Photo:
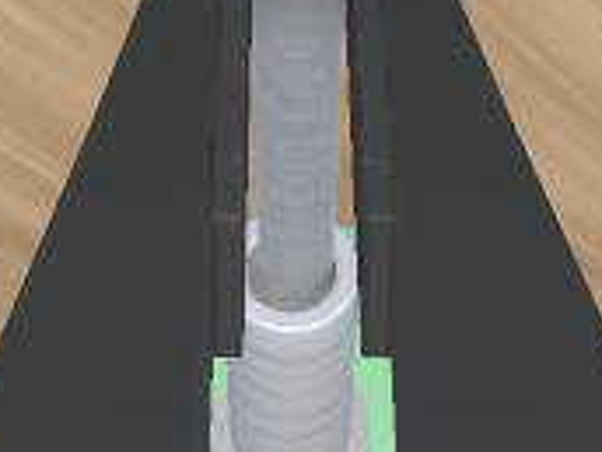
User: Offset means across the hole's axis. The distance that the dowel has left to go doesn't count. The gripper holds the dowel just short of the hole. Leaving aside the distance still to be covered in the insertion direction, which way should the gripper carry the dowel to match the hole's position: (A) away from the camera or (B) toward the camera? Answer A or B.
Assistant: A
